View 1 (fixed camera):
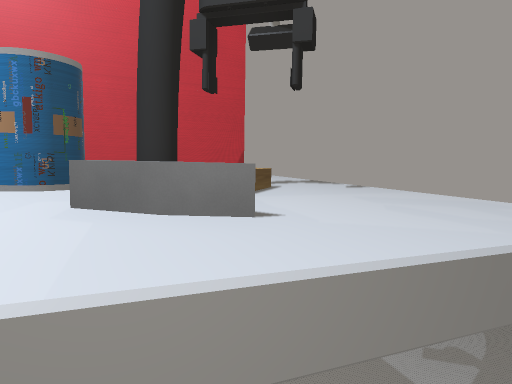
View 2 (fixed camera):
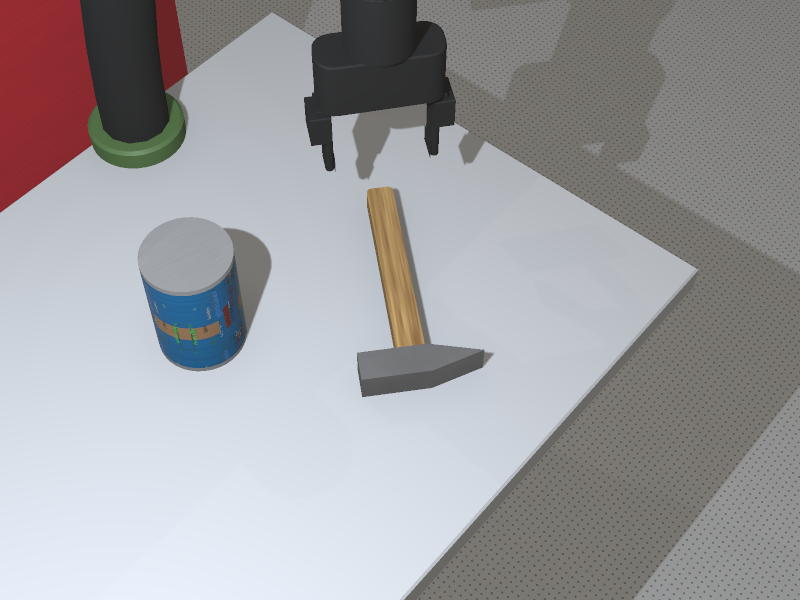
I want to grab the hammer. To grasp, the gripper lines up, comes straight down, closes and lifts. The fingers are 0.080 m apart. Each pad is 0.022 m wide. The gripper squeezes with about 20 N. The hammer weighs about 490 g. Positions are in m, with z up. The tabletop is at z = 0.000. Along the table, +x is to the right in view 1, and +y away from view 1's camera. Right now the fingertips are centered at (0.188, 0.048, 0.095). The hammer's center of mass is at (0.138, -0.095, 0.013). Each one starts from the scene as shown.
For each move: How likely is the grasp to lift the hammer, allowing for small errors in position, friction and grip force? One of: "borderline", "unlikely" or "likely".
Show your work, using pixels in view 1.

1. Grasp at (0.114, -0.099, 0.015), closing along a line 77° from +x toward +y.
Open fingertips: (58, 186) and (151, 178)
Their height above the table: 0.015 m
Way in: clear.
The fingers overlap it by 0.012 m from their tips.
Width at the pads: 0.027 m
Once gripped, the pads press on it head-on.
Weight: about 490 g
Center of mass: (160, 184), 0.025 m horizontally from the middle of where it's gripped
The pads can hold that.
Answer: likely

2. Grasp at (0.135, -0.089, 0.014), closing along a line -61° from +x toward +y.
Open fingertips: (143, 178) and (176, 186)
Their height above the table: 0.014 m
Way in: a finger hits the hammer at (182, 162).
Answer: unlikely
